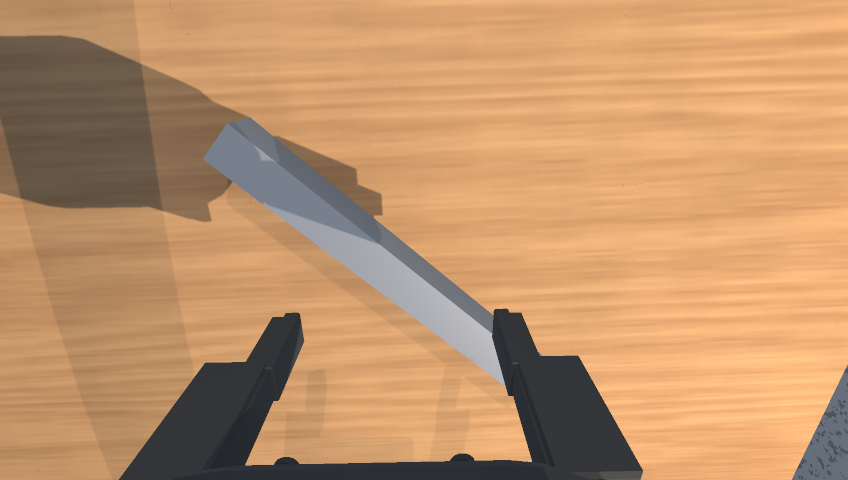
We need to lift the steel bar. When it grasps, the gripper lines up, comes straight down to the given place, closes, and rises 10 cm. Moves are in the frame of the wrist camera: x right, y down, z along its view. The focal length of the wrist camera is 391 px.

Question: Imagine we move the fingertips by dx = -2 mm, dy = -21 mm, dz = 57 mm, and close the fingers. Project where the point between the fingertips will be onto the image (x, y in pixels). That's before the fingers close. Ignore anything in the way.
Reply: [400, 262]

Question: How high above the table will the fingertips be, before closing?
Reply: 12 mm

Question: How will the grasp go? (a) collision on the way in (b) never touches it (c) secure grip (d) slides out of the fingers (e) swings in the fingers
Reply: e

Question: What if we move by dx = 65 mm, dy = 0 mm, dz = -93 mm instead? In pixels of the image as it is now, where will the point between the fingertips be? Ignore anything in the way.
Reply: [796, 462]

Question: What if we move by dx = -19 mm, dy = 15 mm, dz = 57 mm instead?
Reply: [369, 329]
